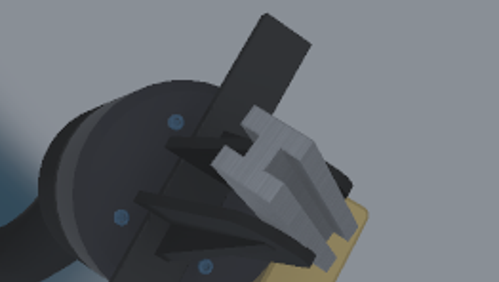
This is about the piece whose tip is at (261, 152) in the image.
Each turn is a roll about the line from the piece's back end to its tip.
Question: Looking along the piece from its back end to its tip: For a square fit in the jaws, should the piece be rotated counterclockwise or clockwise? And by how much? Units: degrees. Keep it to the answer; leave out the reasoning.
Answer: Clockwise, 8 deg

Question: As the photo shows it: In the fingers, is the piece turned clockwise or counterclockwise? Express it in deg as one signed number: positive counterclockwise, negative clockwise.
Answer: -8
